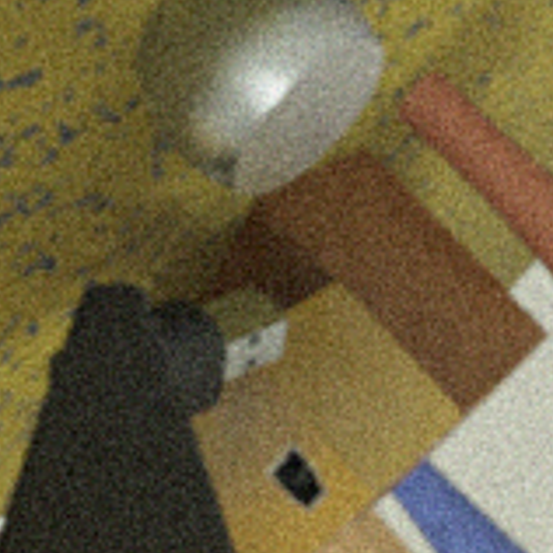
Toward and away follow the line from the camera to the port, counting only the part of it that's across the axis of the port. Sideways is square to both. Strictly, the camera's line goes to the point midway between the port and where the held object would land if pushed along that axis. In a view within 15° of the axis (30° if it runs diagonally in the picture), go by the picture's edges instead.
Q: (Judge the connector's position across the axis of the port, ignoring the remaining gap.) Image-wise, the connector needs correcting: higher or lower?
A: Lower
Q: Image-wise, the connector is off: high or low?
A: High
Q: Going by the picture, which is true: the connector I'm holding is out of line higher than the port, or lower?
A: higher
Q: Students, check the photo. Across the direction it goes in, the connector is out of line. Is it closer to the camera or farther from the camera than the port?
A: Closer
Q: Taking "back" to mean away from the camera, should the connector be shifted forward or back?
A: back
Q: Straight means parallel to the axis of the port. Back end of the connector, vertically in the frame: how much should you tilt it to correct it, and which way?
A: 7°, down
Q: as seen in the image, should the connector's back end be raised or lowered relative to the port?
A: it should be lowered.
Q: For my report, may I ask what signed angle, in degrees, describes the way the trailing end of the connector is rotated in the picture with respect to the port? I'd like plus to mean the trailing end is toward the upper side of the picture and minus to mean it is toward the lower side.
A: +7°
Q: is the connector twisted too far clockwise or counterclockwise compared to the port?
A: counterclockwise
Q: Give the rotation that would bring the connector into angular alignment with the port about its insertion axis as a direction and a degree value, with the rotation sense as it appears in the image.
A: clockwise 23 deg
